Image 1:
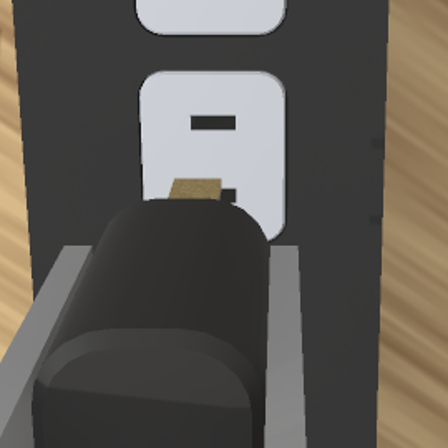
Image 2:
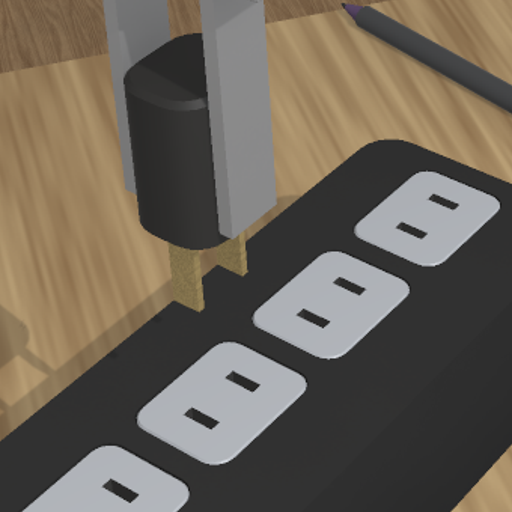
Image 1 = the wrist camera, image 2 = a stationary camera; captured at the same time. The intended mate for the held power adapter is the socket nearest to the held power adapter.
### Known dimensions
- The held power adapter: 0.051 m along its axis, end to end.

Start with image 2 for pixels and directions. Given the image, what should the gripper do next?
It's lined up and straight, so slide it straight in.
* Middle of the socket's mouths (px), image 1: (213, 159)
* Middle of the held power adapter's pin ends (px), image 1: (199, 226)
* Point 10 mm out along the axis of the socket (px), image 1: (209, 179)
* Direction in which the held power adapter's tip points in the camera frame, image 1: [0.00, -0.25, 0.97]
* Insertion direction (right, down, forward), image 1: [0.00, -0.25, 0.97]
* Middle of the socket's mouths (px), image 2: (222, 399)
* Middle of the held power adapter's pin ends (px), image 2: (211, 287)
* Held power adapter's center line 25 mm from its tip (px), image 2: (201, 183)
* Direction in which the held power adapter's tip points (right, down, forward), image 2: [0.00, 0.85, 0.53]
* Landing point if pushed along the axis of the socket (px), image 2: (221, 399)
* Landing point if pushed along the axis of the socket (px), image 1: (214, 158)
